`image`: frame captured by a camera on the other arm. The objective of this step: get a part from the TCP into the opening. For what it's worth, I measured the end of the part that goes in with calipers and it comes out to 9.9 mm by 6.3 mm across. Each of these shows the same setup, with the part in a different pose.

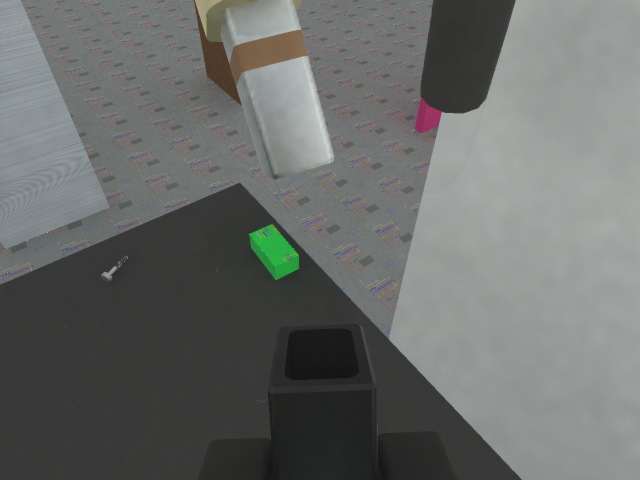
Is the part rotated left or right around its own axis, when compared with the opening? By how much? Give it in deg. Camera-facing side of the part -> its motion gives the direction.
right, 13°
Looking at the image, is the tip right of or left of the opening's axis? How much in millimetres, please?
left, 1.7 mm
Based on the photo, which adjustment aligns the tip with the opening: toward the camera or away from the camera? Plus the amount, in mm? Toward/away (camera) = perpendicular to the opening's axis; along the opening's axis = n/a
toward, 3.7 mm
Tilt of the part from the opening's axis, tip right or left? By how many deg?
right, 13°
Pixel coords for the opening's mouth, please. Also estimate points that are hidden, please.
[321, 351]
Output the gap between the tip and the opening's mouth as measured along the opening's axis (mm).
18.8 mm

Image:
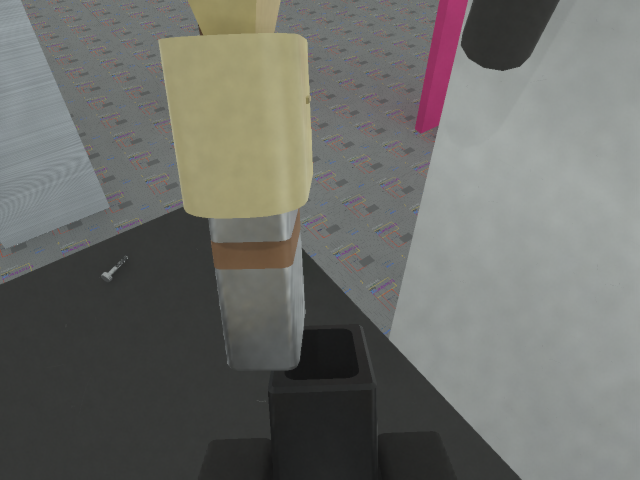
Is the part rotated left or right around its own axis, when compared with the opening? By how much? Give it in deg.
left, 3°
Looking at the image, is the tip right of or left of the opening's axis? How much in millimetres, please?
left, 5.0 mm
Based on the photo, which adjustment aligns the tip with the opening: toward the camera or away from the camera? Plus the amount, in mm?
away, 3.4 mm
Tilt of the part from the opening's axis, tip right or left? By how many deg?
right, 1°
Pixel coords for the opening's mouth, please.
[321, 351]
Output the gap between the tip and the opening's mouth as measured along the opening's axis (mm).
3.4 mm

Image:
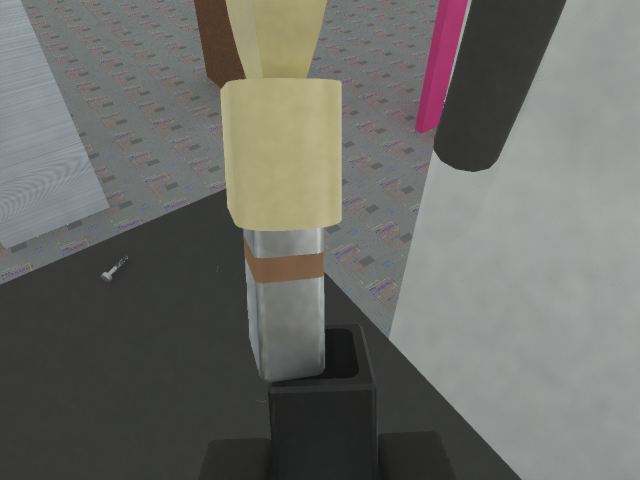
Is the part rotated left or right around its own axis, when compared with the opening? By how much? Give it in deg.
right, 14°
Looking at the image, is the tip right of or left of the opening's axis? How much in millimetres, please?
left, 3.8 mm
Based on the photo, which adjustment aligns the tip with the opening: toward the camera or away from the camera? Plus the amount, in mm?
away, 0.8 mm
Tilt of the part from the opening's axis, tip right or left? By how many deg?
left, 1°
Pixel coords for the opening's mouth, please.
[321, 351]
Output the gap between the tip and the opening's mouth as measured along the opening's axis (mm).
0.2 mm

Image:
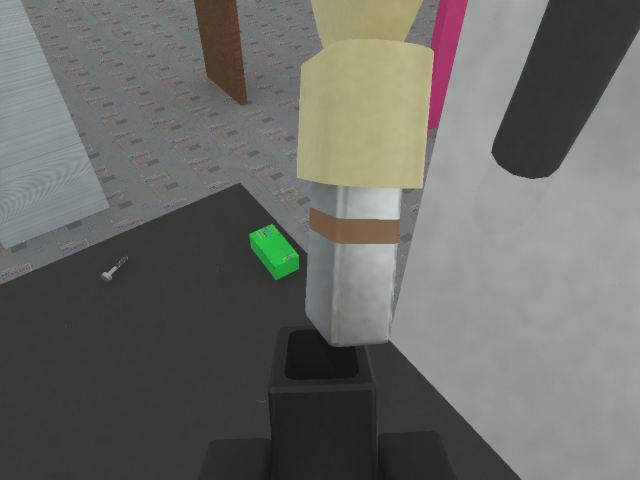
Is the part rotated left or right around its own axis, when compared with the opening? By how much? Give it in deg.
right, 16°
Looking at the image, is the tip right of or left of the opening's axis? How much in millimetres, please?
right, 2.5 mm
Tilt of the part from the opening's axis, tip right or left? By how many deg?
left, 5°
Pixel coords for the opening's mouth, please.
[321, 351]
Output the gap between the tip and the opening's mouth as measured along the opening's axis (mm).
2.7 mm

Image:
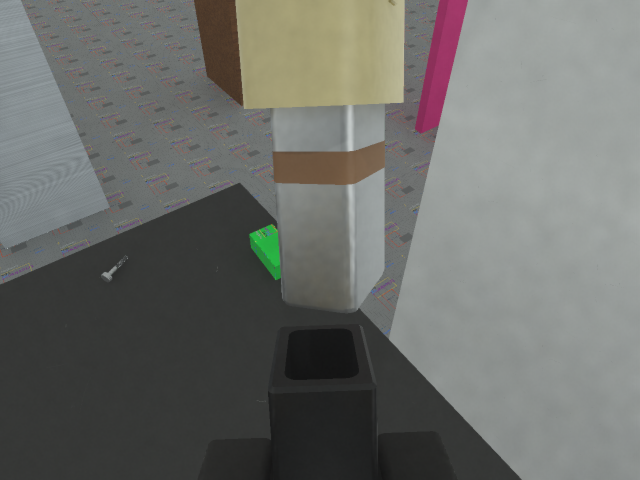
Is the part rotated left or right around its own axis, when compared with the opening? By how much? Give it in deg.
left, 22°
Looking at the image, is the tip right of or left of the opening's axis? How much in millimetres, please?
right, 1.7 mm
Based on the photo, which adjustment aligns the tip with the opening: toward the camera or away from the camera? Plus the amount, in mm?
away, 6.8 mm
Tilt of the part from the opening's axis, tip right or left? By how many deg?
0°
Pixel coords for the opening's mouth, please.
[321, 351]
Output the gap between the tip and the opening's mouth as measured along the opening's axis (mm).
9.6 mm

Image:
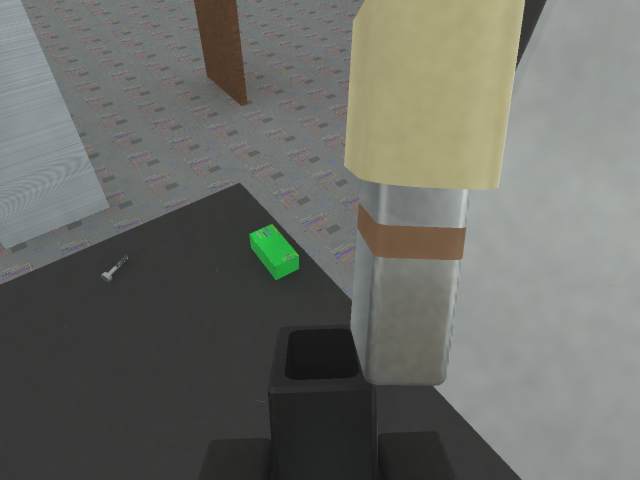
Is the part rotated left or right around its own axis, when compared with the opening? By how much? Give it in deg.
right, 2°
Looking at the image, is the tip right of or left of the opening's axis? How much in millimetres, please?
right, 6.7 mm
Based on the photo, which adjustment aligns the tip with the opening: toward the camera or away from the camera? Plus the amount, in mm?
away, 8.7 mm
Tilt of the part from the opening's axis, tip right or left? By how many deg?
left, 5°
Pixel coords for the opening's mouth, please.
[321, 351]
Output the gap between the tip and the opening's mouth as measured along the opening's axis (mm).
4.3 mm

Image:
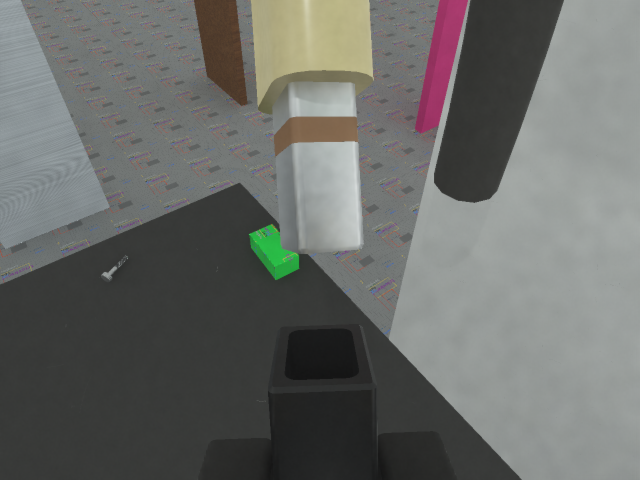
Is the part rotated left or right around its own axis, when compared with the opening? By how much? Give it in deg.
right, 15°
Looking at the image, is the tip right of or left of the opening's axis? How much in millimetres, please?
right, 0.2 mm
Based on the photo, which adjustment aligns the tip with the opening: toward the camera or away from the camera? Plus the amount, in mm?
toward, 0.1 mm
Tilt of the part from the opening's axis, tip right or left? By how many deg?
right, 1°
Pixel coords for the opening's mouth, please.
[321, 351]
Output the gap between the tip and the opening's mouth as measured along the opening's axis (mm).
11.1 mm
